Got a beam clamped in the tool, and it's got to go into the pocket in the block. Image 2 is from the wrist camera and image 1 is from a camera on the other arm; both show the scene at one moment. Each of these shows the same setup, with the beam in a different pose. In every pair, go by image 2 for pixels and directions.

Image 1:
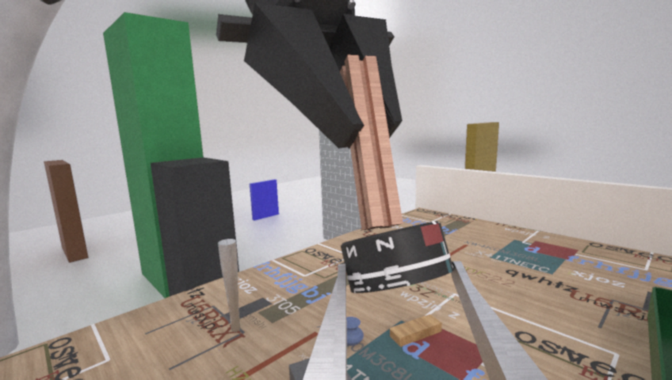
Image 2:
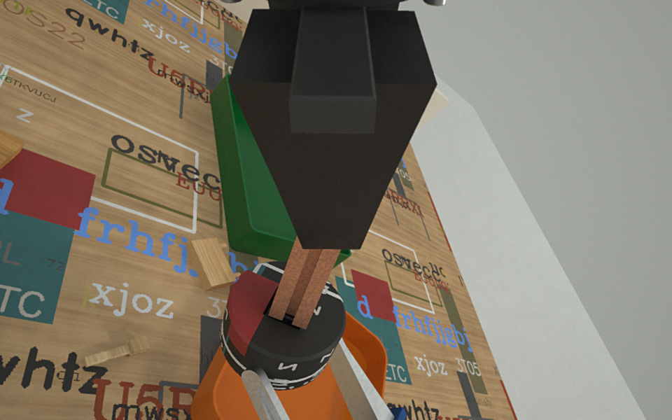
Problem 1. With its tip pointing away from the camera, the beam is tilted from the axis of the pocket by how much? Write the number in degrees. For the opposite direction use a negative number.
-6
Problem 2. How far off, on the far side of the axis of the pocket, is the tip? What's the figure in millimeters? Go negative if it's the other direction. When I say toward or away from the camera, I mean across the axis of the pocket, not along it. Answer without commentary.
-2.0
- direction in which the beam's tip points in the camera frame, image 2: [-0.32, 0.78, 0.54]

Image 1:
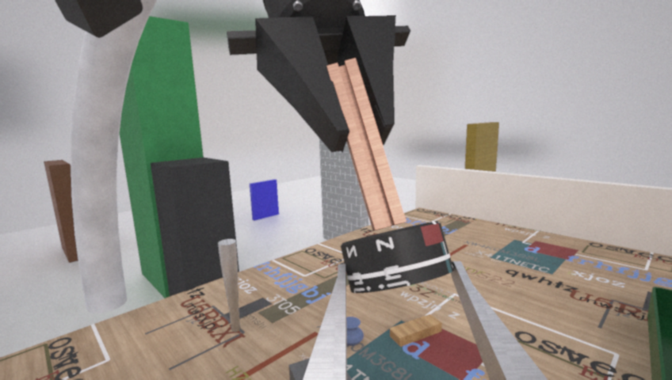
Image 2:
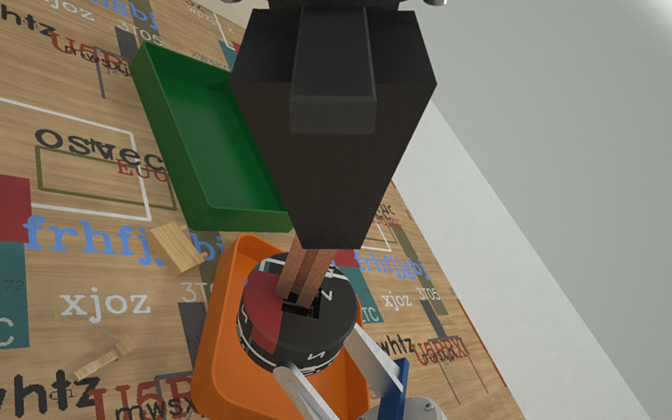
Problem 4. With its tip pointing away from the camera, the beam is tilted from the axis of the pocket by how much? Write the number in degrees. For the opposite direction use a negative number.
3
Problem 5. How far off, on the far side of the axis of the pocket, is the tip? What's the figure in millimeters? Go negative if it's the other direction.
2.6
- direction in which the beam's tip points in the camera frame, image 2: [-0.28, 0.65, 0.71]

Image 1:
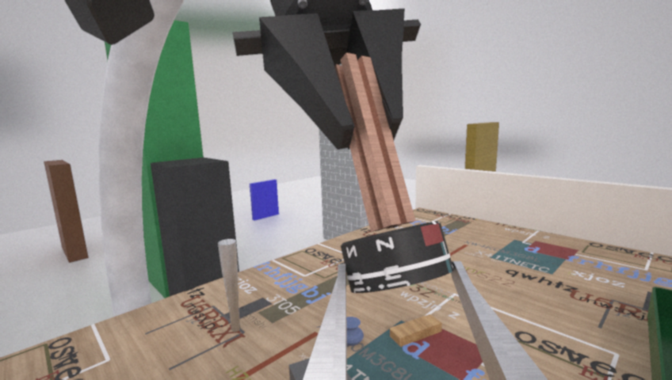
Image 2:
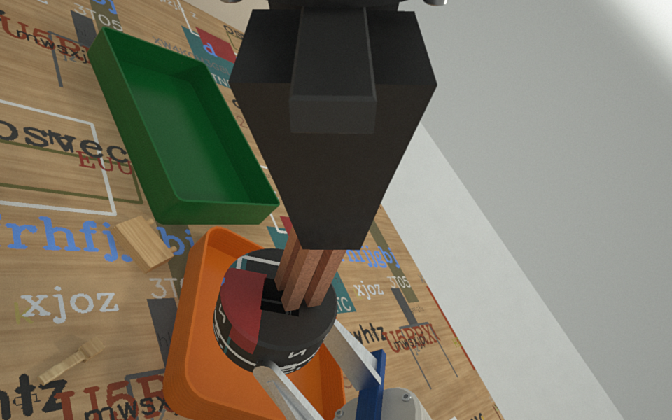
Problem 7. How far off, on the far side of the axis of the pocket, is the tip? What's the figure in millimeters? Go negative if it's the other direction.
3.5
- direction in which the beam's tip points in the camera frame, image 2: [-0.28, 0.69, 0.67]

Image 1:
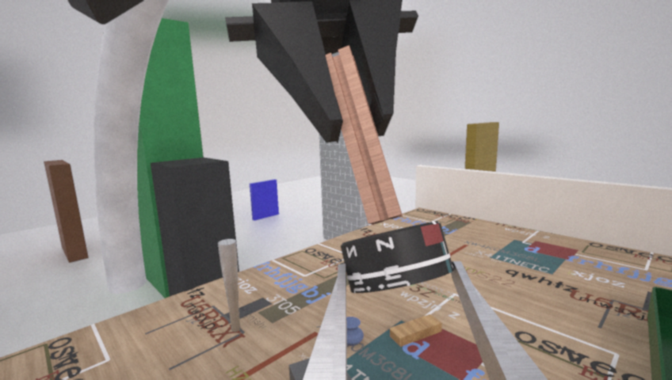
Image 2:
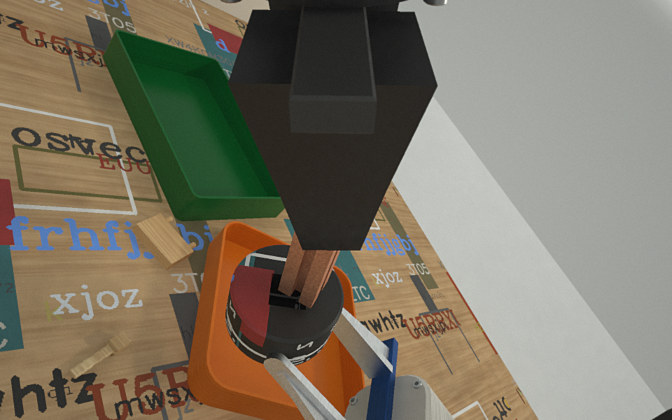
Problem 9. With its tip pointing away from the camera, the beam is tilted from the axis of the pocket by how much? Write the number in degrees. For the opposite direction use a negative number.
2
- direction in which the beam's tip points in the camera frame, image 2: [-0.24, 0.64, 0.73]
